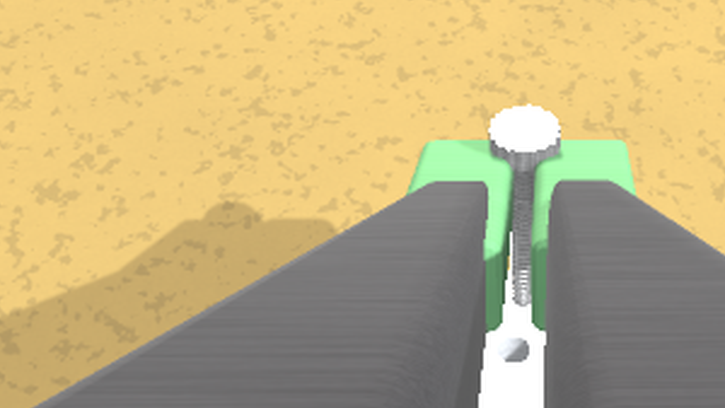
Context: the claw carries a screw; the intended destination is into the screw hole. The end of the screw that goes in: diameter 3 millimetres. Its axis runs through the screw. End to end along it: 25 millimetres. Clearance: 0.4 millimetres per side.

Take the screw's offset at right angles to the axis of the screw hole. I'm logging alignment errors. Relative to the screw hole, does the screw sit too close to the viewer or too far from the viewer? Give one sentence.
It sits too far from the viewer.
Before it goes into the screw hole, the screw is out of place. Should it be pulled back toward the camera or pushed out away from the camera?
Pulled back
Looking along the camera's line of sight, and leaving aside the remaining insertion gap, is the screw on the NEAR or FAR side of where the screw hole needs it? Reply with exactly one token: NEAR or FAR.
FAR
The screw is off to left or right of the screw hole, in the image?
Right
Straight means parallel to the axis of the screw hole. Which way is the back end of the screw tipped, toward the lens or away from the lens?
Away from the lens
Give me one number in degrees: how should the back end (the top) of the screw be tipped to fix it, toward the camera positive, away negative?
+3.6°
